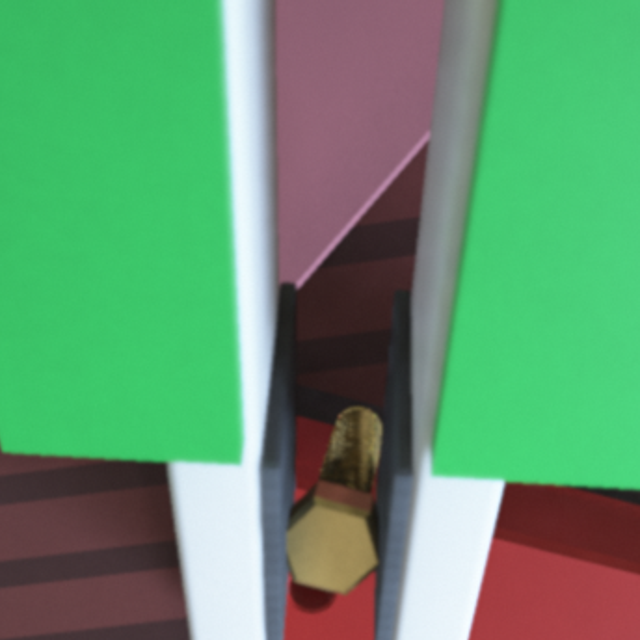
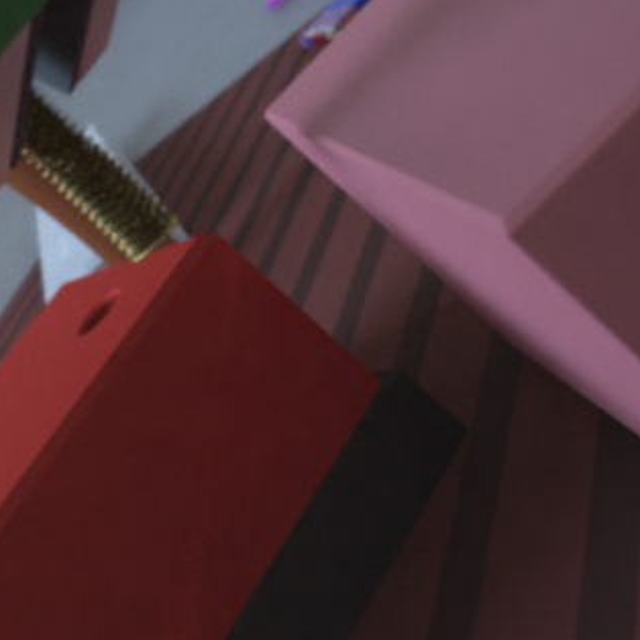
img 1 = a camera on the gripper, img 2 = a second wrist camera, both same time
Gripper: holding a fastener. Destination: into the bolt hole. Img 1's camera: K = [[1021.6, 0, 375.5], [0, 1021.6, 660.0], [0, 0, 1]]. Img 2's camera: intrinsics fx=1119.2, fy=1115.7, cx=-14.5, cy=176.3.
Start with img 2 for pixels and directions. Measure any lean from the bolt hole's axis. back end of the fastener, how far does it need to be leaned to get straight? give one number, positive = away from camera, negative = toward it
-3°

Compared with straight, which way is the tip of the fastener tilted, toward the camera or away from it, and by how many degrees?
Toward the camera, 3°

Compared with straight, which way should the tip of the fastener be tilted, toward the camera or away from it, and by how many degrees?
Away from the camera, 3°

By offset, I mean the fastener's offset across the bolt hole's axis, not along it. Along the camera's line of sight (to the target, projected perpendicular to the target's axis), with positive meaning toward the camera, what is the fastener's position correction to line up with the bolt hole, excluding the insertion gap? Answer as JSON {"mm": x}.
{"mm": -25}

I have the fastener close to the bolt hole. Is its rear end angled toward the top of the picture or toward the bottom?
Top

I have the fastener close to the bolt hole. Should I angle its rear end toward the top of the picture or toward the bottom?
Bottom

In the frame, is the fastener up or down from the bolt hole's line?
It's up from the line in the frame.

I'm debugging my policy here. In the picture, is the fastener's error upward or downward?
Upward

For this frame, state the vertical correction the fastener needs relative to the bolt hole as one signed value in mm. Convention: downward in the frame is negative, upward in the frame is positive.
-9 mm
